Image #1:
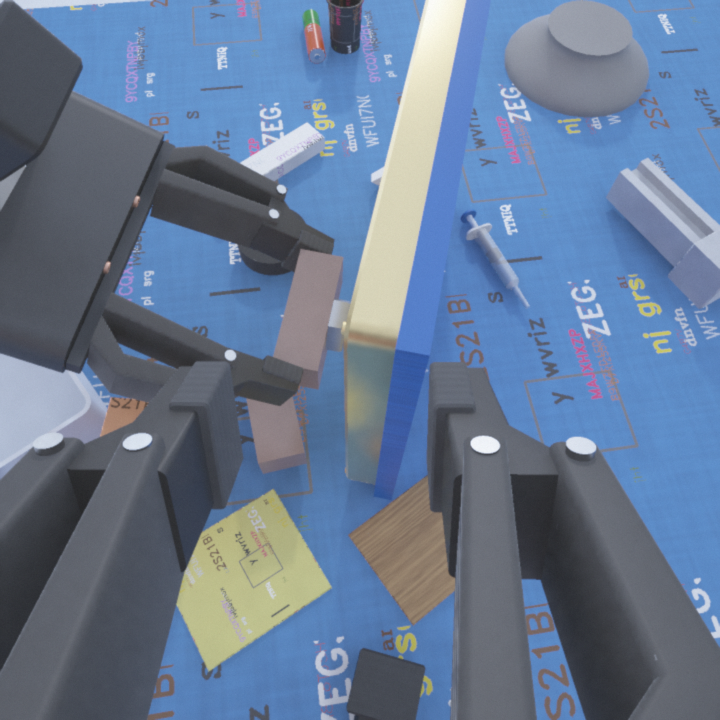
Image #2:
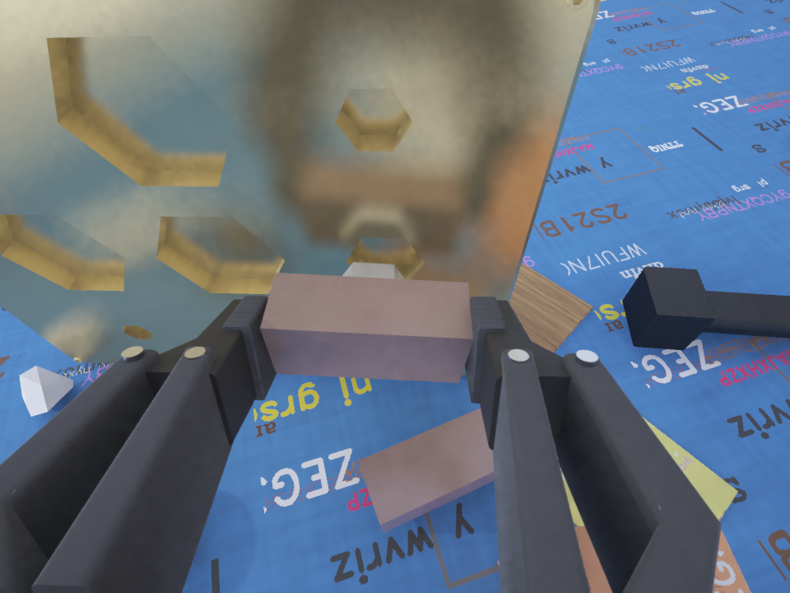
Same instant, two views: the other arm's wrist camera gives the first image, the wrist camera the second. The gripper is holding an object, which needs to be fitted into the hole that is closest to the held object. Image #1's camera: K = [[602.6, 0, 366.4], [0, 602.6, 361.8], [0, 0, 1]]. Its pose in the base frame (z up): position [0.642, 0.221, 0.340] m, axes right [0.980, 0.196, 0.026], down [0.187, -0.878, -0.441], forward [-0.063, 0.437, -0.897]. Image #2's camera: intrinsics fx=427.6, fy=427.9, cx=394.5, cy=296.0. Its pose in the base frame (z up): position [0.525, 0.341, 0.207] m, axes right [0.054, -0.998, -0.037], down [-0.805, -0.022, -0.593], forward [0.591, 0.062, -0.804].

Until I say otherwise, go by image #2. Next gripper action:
Tilt the object's tail end 3° farther from the camera, pivoting on its leading end. Twist it 4° counterclockwise, as seen from its tail end. Shift the object 3.2 mm right and 1.4 mm closer to the camera. Then guide it straight in.
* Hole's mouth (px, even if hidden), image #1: x=365, y=335
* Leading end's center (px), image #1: x=346, y=326
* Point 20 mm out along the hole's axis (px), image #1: x=323, y=327
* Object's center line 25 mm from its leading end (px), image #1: x=294, y=316
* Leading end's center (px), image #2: x=373, y=285
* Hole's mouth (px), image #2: x=385, y=262
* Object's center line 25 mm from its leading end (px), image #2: x=368, y=349
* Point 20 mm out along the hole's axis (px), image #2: x=381, y=309
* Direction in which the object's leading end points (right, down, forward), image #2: [0.03, -0.78, 0.63]
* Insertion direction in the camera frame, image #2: [0.05, -0.80, 0.59]
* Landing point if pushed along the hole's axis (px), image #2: x=375, y=263
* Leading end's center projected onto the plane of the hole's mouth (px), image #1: x=367, y=330
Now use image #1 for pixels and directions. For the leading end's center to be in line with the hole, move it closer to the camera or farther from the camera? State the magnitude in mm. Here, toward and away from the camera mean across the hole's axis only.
Closer, 2.5 mm
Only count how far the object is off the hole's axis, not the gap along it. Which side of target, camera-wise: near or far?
Far.
